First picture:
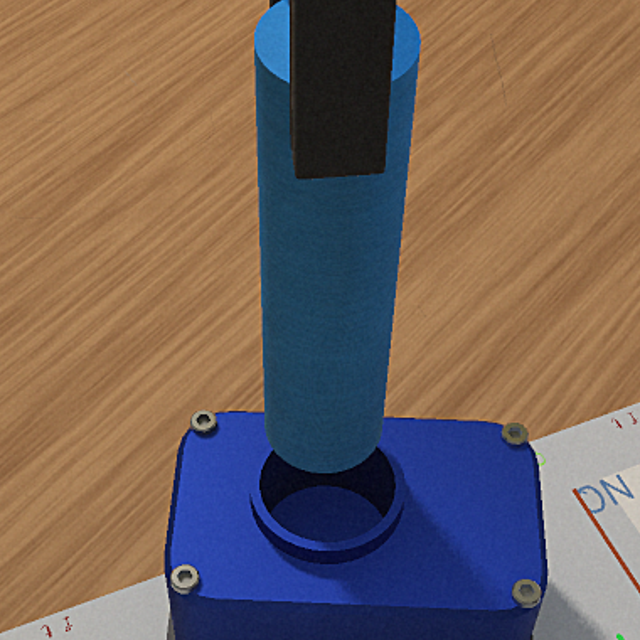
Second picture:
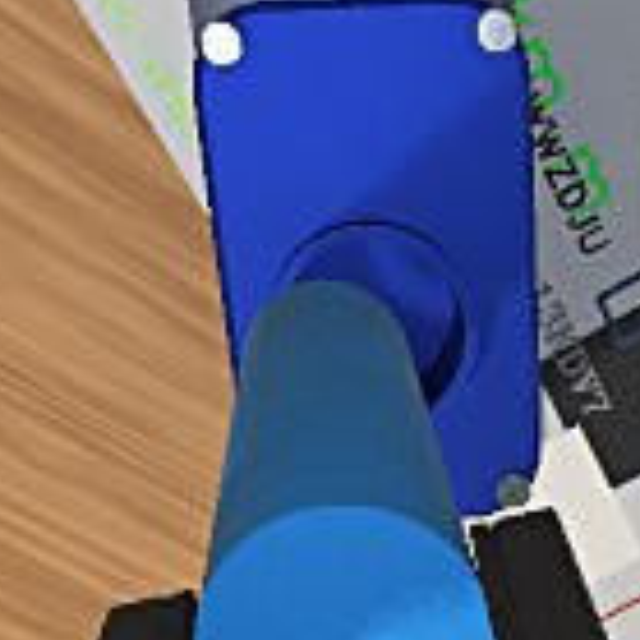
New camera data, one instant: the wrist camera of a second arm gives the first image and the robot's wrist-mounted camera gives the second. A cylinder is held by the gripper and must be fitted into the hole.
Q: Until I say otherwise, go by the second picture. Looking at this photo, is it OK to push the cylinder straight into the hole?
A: No. Move the cylinder 7 mm right and 2 mm toward the top of the picture. Then guide it straight in.
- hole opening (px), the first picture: (327, 483)
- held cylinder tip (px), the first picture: (323, 423)
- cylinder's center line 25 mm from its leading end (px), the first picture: (326, 352)
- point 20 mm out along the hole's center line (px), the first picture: (329, 430)
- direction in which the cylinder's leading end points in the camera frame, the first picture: [-0.01, 0.62, 0.79]
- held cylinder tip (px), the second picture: (327, 365)
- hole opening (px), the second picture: (372, 336)
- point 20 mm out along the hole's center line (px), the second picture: (376, 366)
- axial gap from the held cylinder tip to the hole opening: 12 mm
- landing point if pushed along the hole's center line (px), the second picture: (327, 347)
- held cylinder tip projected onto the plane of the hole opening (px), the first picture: (322, 454)
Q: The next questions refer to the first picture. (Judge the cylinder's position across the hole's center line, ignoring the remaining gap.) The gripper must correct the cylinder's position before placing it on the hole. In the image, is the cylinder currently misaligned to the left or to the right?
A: To the left
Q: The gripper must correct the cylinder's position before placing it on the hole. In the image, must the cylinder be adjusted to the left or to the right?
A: To the right
